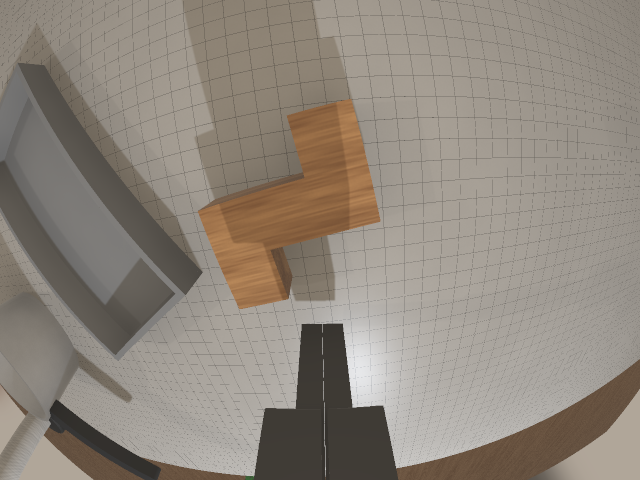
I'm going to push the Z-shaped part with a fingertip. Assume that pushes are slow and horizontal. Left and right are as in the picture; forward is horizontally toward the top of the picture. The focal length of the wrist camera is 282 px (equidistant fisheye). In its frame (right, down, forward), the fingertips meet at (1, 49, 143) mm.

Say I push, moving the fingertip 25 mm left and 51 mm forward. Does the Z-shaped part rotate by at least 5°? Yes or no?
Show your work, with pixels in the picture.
The push goes from (322, 333) to (266, 243).
In the picture, it goes mostly up.
The center of mass is at (289, 208).
The push's line passes left of the center of mass.
Pushing up, left of the center of mass, turns it clockwise.
Answer: Yes
